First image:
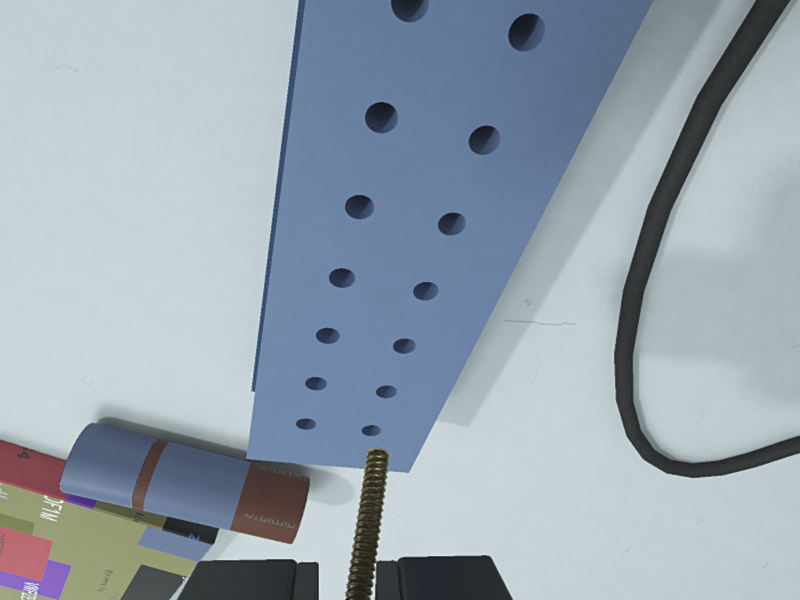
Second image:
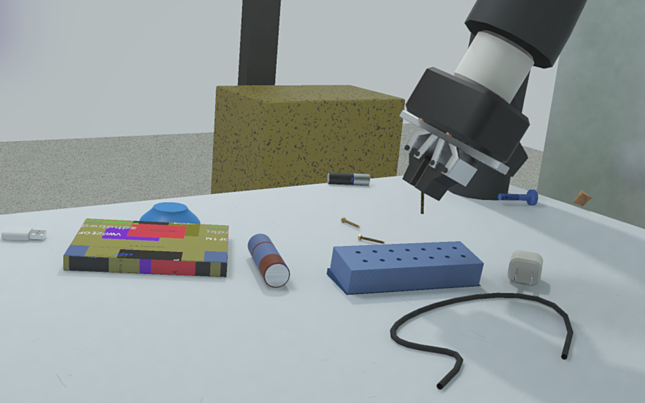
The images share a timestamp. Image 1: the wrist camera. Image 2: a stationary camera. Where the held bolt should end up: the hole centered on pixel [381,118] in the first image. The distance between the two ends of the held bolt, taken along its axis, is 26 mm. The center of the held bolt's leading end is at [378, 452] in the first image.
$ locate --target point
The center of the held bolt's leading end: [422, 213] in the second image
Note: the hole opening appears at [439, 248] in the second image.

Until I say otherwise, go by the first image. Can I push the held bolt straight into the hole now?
No. Swing the held bolt's rear end 8.8° right and 4.6° to the near side, pivoting on its tip. Shift the held bolt 1.7 mm right and 26.2 mm to the near side. Then slide it straight in.
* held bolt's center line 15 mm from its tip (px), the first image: [360, 583]
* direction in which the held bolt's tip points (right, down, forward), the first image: [0.11, -0.75, 0.66]
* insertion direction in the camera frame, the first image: [-0.05, -0.70, 0.72]
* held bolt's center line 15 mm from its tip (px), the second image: [422, 196]
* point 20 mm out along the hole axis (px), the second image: [443, 227]
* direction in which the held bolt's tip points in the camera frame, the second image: [0.02, 0.95, 0.31]
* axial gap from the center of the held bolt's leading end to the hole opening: 35.3 mm
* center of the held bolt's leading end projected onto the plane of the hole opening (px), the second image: [414, 252]
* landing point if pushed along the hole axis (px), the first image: [374, 265]

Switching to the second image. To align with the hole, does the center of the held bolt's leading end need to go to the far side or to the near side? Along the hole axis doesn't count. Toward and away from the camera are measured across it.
far side

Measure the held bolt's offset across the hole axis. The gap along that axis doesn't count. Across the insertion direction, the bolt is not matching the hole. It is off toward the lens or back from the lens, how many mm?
Toward the lens, 17.7 mm.
